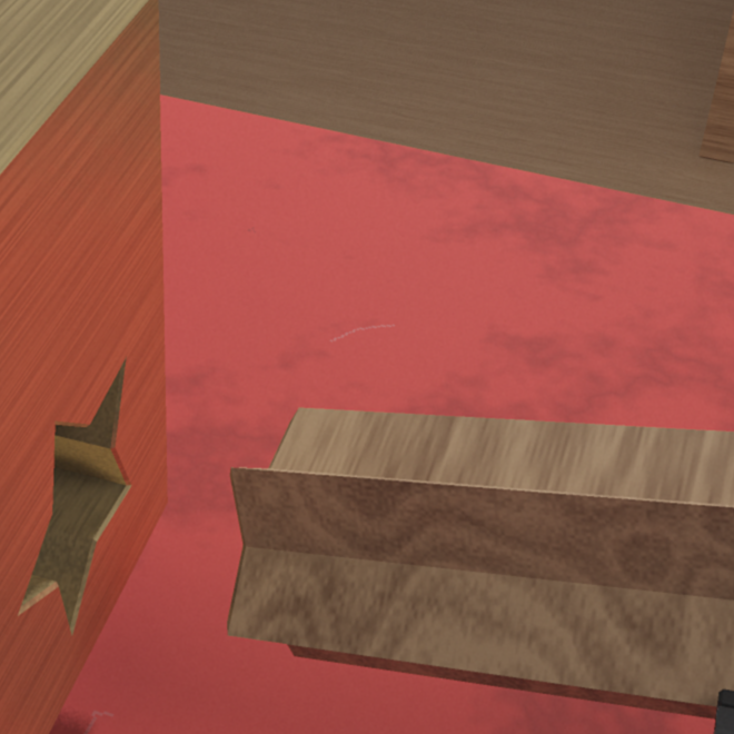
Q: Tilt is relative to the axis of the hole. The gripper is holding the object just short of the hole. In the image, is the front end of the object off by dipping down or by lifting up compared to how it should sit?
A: down
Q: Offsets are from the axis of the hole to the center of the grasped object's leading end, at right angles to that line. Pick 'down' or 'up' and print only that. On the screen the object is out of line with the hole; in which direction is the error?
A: up
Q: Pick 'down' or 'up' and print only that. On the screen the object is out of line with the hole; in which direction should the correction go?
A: down
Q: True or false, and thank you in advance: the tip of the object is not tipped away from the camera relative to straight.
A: False
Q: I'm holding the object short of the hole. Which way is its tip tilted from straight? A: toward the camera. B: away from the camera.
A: B
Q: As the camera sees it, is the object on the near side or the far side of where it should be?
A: the near side
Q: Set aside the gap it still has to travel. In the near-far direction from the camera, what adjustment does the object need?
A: Move it farther from the camera.
